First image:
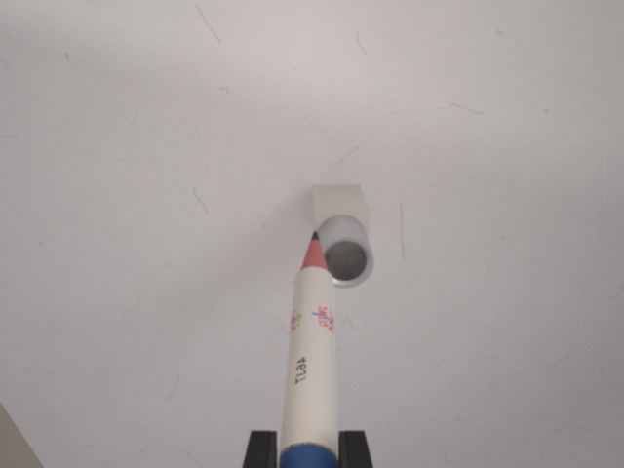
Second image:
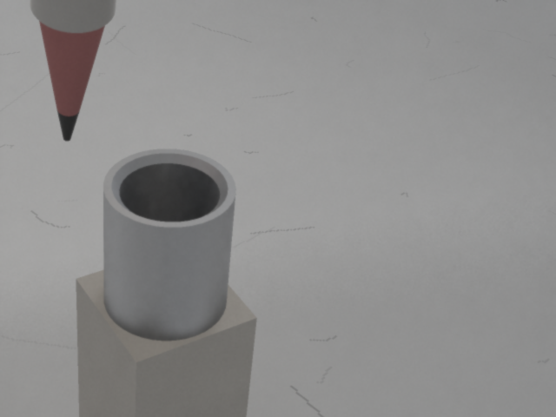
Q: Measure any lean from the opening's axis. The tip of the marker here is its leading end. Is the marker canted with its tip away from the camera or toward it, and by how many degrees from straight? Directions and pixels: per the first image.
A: Tip toward the camera, 11.3°

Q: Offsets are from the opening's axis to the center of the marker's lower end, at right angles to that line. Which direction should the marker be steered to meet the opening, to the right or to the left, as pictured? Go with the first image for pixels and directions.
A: It should be steered to the right.

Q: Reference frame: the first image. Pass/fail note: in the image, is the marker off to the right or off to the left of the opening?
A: Off to the left

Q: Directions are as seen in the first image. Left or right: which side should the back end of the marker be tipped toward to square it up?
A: Right

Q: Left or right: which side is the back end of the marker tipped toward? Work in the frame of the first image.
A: Left

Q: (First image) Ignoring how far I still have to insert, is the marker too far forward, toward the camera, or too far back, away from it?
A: It's too far forward.

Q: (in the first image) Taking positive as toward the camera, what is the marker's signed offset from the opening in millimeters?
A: +20.4 mm
